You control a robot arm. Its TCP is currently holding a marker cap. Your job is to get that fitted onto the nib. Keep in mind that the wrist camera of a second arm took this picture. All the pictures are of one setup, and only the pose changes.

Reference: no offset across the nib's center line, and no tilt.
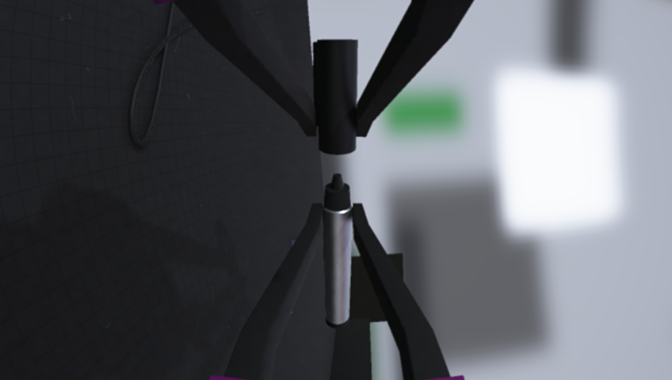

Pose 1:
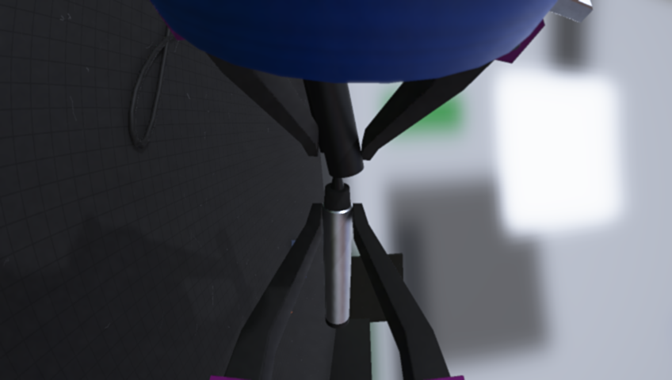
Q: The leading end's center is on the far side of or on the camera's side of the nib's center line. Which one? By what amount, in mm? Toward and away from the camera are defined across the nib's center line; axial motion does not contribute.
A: Far side, 1.9 mm
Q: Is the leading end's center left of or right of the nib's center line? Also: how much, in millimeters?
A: Right, 4.8 mm
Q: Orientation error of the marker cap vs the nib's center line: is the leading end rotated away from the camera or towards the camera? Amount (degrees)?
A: 0 degrees
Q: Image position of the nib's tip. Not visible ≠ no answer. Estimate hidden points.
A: (337, 175)
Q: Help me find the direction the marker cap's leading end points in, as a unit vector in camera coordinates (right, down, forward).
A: [0.20, 0.86, 0.46]

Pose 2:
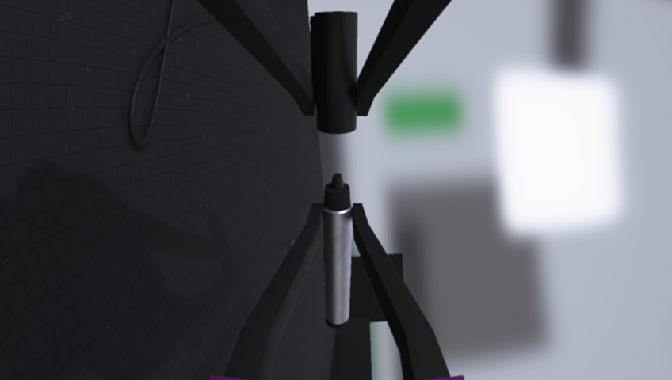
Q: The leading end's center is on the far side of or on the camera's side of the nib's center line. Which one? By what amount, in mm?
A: Camera's side, 5.6 mm
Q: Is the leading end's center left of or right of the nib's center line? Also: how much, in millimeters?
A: Left, 0.3 mm
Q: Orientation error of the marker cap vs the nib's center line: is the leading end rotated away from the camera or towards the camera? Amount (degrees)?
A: 0 degrees
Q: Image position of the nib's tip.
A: (337, 175)
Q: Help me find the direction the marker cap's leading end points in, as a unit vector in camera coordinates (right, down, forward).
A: [0.01, 0.88, 0.47]

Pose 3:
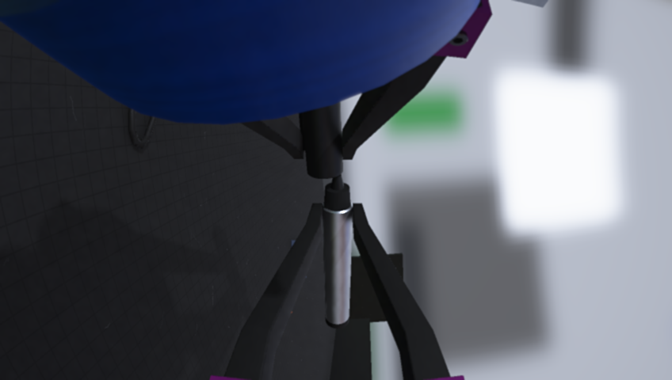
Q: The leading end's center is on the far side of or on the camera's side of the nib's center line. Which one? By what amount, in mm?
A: Far side, 0.5 mm
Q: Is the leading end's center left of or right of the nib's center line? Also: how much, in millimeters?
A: Left, 6.3 mm
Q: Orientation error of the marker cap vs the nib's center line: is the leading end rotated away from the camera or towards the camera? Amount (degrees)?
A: Away, 1 degree
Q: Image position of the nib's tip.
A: (337, 175)
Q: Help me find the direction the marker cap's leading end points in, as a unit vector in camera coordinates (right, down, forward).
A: [0.04, 0.88, 0.48]

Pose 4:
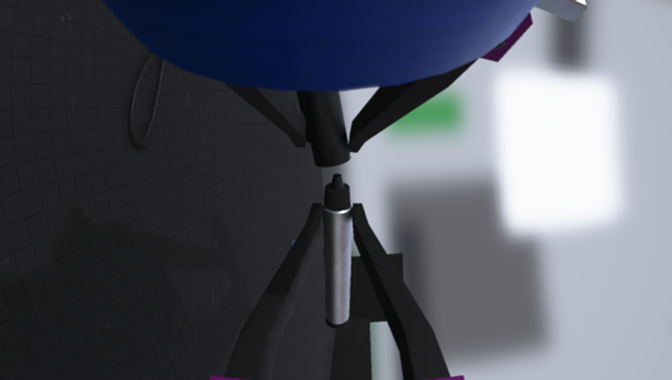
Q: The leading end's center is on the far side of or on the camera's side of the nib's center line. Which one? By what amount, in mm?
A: Far side, 0.7 mm
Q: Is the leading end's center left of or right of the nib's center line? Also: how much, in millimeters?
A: Left, 2.3 mm
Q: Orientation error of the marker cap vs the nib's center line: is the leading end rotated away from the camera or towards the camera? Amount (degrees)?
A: Towards, 5 degrees
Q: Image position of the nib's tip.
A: (337, 175)
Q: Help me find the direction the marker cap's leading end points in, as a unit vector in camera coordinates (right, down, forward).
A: [0.17, 0.91, 0.39]
